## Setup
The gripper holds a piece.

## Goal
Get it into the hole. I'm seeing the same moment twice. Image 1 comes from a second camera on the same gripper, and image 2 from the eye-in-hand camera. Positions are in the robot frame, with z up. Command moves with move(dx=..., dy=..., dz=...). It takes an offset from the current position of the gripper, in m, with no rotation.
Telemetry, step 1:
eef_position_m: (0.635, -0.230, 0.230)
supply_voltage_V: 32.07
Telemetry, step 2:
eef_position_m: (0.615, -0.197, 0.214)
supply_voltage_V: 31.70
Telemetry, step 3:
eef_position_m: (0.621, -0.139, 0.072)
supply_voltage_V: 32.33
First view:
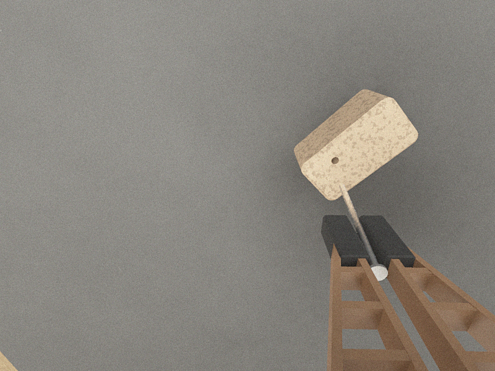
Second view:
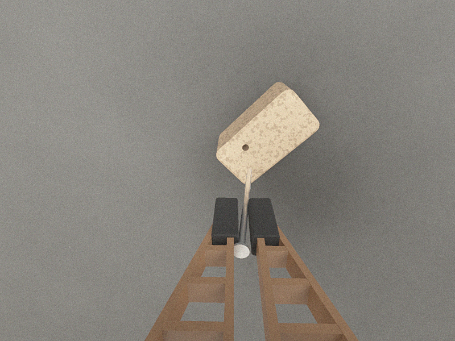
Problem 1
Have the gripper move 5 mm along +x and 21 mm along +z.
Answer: move(dx=0.005, dy=0.000, dz=0.021)
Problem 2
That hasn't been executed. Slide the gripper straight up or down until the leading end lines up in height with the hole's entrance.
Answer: move(dx=0.000, dy=0.000, dz=-0.006)
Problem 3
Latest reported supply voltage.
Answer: 32.33 V
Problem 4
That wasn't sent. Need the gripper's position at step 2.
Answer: (0.615, -0.197, 0.214)
